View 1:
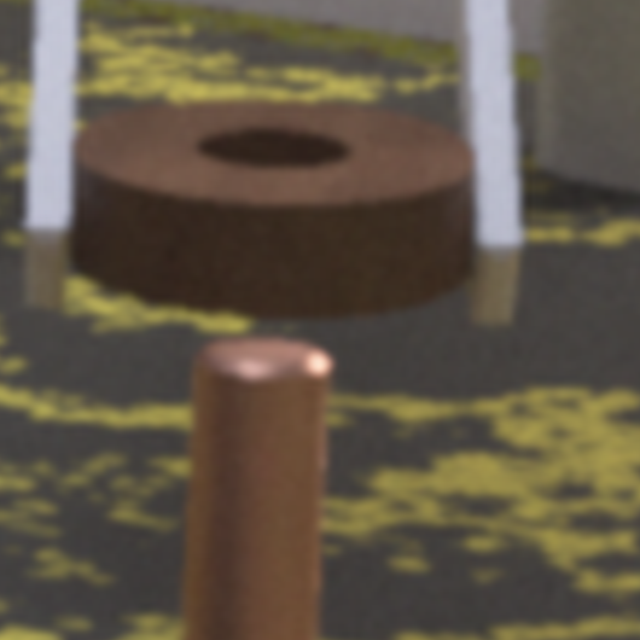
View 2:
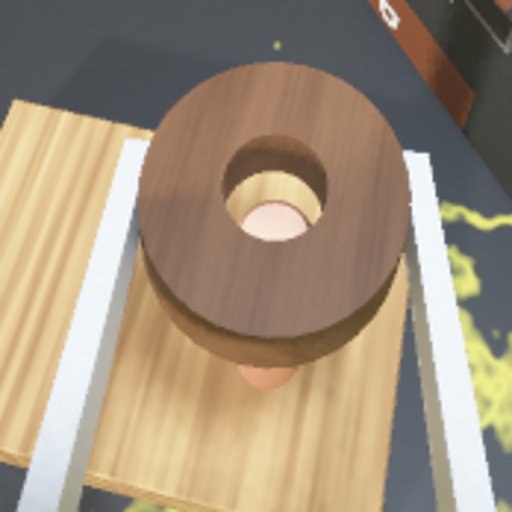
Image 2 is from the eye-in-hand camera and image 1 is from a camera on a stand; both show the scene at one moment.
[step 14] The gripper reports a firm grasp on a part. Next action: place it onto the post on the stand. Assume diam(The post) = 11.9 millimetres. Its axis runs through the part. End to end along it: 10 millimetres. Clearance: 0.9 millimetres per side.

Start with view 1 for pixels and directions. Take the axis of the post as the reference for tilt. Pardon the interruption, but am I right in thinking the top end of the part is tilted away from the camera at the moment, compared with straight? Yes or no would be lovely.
No
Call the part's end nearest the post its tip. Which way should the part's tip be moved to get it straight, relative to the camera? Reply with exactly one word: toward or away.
toward
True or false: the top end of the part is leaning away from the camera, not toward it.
False
